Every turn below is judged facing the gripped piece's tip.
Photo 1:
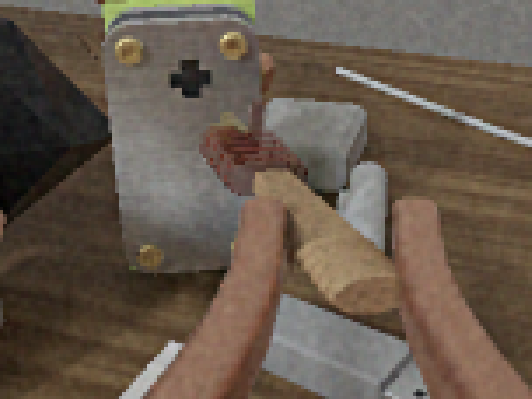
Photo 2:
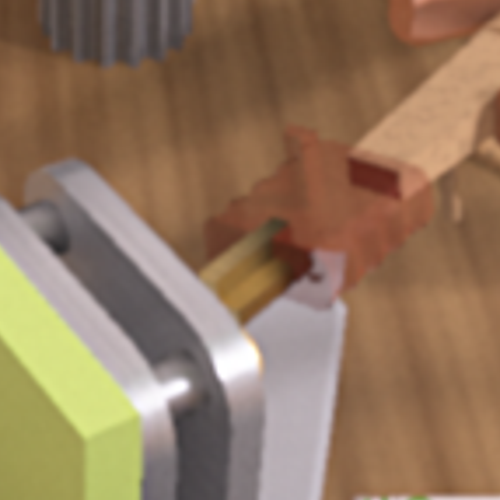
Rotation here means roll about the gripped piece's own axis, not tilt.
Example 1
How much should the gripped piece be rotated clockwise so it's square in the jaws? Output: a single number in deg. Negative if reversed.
12
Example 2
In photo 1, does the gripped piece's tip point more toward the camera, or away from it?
away
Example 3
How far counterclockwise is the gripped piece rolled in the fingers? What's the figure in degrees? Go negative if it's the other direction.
12
